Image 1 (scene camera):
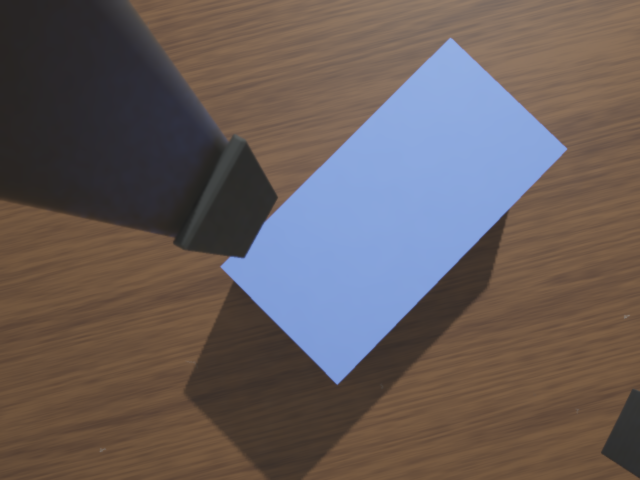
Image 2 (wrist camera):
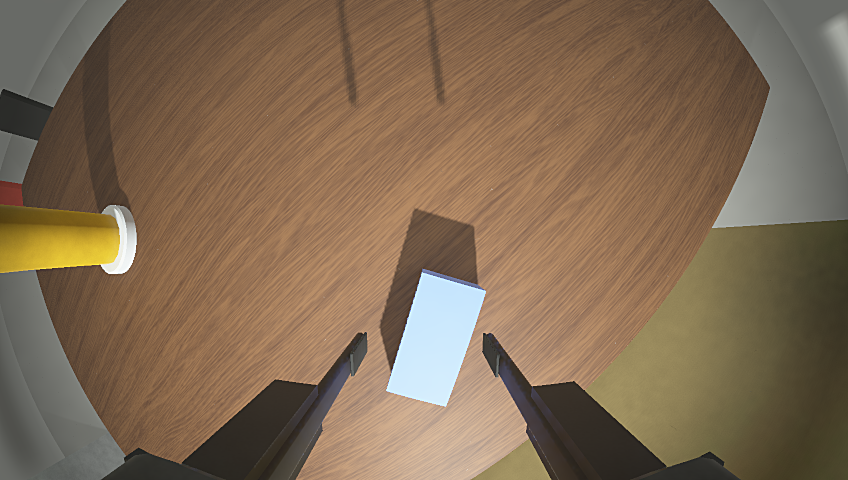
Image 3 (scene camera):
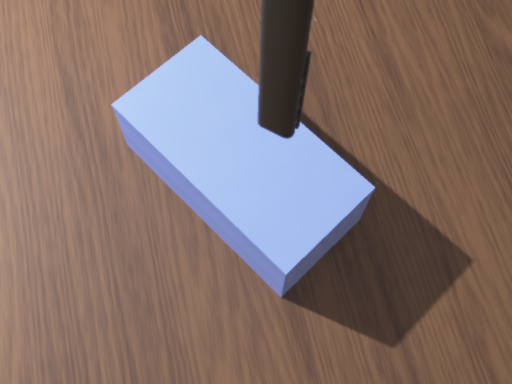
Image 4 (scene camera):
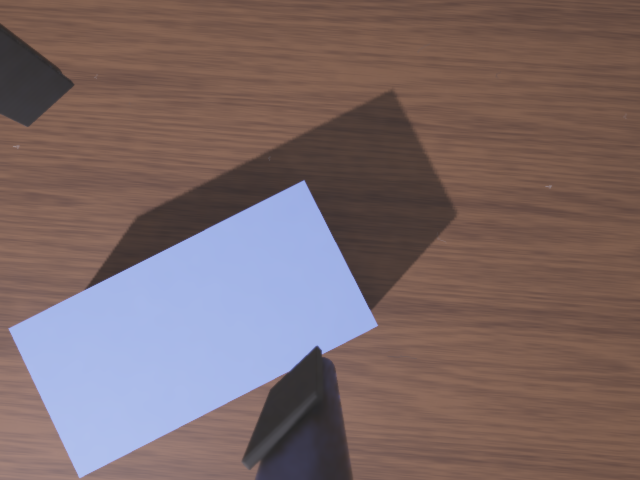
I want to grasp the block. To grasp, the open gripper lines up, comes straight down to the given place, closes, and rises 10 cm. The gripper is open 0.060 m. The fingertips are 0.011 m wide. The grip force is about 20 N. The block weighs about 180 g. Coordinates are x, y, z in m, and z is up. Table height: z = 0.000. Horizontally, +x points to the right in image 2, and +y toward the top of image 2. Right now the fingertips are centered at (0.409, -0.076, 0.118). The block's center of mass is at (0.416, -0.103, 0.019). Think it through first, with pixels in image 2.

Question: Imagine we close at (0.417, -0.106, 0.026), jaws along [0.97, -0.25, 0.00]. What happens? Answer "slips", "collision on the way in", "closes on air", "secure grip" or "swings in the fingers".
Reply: Open fingertips: (399, 335) and (469, 351)
Their height above the table: 0.026 m
Way in: clear.
The fingers overlap it by 0.012 m from their tips.
Width at the pads: 0.050 m
Once gripped, the pads press on it head-on.
Weight: about 180 g
Center of mass: (434, 337), 0.004 m horizontally from the middle of where it's gripped
The pads can hold that.
Answer: secure grip
